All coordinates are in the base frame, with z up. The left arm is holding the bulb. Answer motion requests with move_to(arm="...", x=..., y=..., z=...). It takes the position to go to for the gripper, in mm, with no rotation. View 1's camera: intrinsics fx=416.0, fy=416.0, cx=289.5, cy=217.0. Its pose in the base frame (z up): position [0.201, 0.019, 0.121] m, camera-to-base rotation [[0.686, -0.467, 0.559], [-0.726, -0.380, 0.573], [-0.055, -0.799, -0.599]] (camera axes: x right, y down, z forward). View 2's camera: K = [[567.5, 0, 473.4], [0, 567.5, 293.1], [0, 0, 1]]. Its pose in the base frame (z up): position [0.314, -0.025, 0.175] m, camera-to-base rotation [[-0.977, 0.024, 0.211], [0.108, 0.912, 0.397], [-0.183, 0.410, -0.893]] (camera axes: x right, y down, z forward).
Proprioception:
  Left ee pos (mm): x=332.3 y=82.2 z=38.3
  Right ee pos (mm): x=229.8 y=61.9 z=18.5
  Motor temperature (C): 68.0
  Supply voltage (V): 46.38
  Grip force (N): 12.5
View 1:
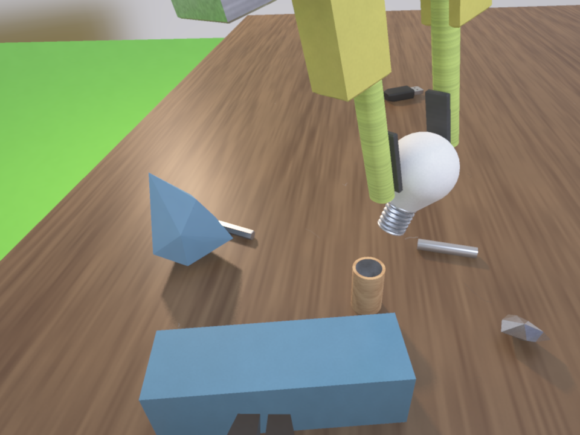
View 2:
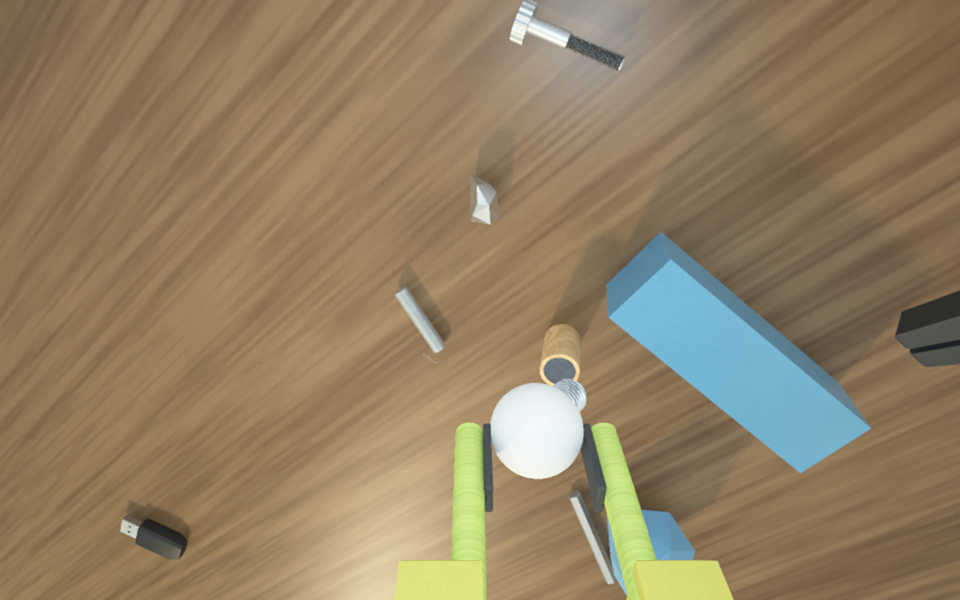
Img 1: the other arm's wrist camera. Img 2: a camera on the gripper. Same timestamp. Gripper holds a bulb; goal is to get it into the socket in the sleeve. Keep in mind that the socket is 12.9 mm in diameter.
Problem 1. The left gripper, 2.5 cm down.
move_to(arm="left", x=332.3, y=82.2, z=13.3)

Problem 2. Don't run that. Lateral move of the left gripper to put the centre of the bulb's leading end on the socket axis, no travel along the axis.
move_to(arm="left", x=338.2, y=94.5, z=38.3)
